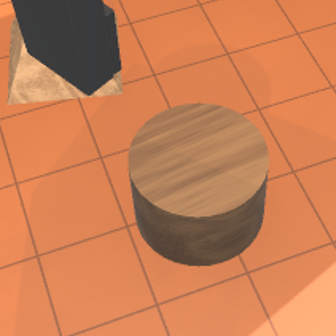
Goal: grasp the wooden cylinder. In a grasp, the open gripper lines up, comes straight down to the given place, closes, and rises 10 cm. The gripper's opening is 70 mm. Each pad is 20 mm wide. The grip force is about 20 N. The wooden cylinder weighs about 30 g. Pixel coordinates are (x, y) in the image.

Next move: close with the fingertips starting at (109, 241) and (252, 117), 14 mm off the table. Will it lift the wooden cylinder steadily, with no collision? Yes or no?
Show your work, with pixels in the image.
Way in: clear.
The fingers overlap it by 17 mm from their tips.
Width at the pads: 44 mm
Once gripped, the pads press on it head-on.
Weight: about 30 g
Center of mass: (199, 184), 6 mm horizontally from the middle of where it's gripped
The pads can hold that.
Answer: Yes
